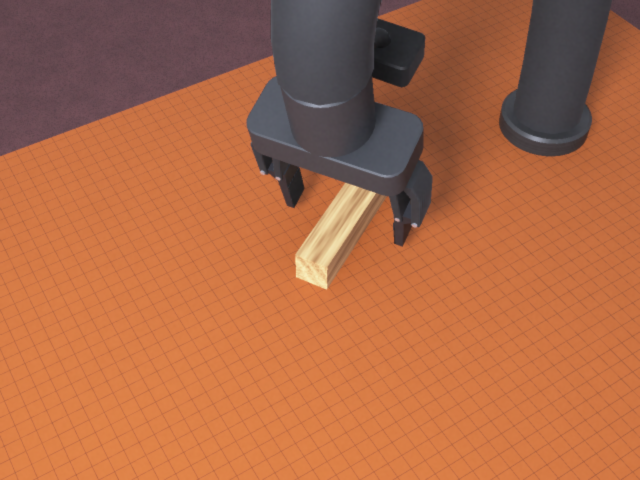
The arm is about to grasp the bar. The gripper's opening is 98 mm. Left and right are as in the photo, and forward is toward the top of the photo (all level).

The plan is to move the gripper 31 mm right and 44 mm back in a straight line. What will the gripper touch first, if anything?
The bar
